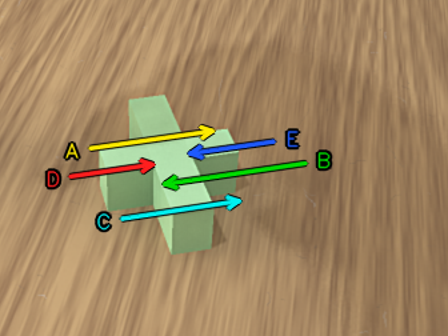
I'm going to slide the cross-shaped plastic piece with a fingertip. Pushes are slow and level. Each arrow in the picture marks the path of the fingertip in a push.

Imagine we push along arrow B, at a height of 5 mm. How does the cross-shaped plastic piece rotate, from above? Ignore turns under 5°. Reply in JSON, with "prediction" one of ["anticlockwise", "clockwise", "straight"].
{"prediction": "straight"}
